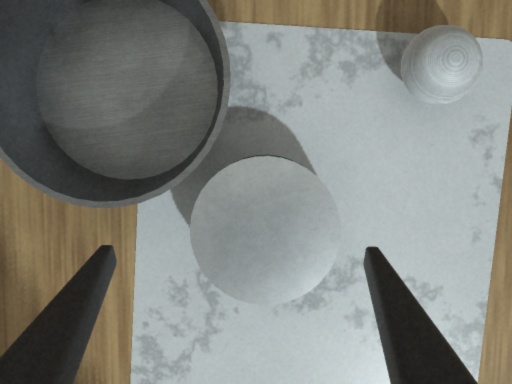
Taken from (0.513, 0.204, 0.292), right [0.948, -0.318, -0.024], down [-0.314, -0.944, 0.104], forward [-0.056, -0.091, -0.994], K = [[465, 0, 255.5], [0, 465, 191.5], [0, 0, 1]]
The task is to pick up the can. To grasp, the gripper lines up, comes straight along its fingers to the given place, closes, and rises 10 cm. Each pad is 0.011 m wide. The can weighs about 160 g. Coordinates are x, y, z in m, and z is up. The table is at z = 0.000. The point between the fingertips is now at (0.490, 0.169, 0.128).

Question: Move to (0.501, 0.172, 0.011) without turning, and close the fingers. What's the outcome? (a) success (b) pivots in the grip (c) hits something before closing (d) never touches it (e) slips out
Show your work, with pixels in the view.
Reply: Open fingertips: (192, 199) and (339, 199)
Their height above the table: 0.011 m
Way in: clear.
The fingers overlap it by 0.031 m from their tips.
Width at the pads: 0.084 m
Once gripped, the pads press on it head-on.
Weight: about 160 g
Center of mass: (265, 226)
The pads can hold that.
Answer: a
